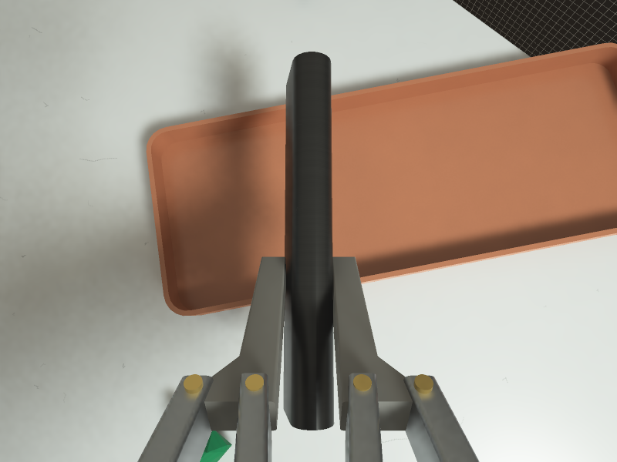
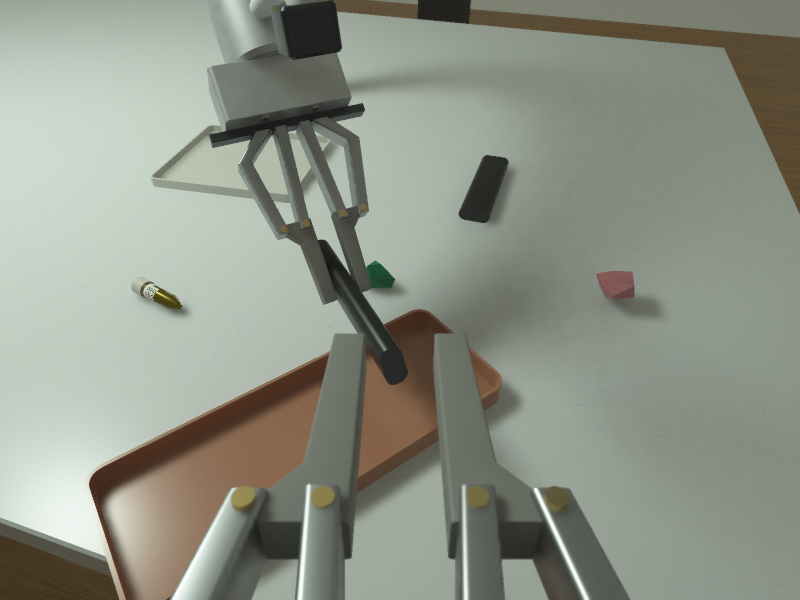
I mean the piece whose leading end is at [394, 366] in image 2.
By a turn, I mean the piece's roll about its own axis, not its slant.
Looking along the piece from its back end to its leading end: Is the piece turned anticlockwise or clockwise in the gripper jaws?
clockwise
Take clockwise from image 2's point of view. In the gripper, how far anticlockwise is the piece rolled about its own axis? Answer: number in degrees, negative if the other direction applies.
10.4
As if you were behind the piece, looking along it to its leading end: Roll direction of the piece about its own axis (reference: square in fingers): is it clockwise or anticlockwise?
clockwise
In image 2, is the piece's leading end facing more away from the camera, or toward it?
toward
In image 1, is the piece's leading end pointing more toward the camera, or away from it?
away
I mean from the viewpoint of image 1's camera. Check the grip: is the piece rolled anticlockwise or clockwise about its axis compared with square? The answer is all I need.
clockwise
